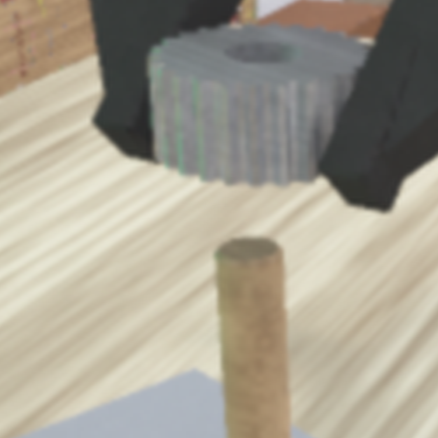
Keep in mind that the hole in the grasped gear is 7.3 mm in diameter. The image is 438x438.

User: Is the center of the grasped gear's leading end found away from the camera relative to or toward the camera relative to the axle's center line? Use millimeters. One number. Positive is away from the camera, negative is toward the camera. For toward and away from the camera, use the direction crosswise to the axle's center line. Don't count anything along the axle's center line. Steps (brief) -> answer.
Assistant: Lower end at (266,148), axle at (249,248)
Gap along the axis ≈ 11.1 mm
Pushed straight on, it lands at (271,253)
Its miss has a component of 6.8 px toward the camera
Scale that way ≈ 3.98 px/mm
Offset = 6.8 / 3.98 = 1.7 mm
Final answer: -1.7
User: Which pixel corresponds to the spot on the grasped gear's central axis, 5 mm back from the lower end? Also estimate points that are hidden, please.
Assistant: (265,98)
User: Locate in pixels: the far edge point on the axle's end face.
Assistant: (248,236)
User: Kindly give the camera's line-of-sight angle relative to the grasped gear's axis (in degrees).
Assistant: 70°
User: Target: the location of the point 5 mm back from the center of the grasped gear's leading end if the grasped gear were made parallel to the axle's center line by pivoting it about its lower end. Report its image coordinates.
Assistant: (264,98)
